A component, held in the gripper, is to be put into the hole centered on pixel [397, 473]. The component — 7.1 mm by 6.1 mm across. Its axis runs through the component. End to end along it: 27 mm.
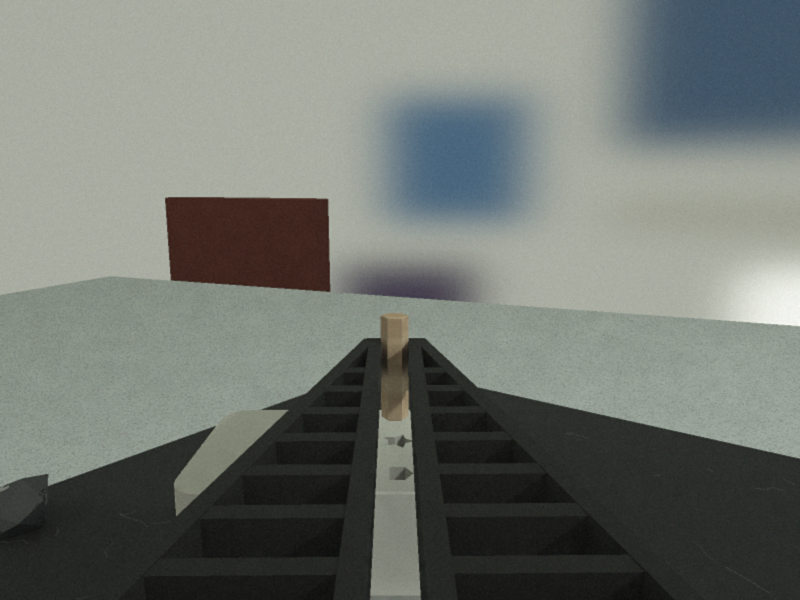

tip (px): (394,416)
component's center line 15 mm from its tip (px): (394,361)
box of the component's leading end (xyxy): [382, 412, 407, 421]
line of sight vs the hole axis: 64°
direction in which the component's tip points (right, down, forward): [0.00, 0.98, 0.20]
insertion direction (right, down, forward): [0.00, 0.98, 0.19]
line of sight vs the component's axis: 69°
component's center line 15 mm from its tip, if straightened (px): (394,361)
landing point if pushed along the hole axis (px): (395,449)

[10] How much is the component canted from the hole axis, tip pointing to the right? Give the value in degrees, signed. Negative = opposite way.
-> 0

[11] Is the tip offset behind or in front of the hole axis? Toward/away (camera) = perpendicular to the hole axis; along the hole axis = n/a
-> behind

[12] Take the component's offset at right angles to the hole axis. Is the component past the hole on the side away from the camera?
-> Yes

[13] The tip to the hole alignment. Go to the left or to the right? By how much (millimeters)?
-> 0.5 mm right
